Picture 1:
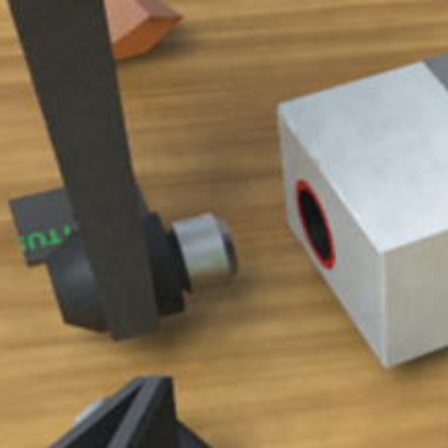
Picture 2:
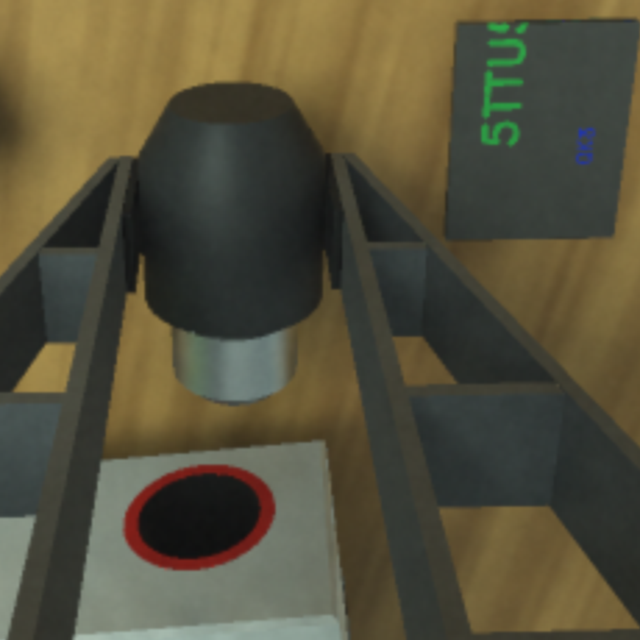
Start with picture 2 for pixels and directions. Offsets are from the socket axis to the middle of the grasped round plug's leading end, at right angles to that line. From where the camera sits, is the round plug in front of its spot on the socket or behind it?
behind
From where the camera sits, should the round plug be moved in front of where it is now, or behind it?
in front
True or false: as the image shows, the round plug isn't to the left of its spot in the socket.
True
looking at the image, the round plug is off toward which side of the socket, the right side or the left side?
the right side
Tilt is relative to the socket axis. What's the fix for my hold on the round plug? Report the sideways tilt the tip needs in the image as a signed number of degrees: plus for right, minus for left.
7°
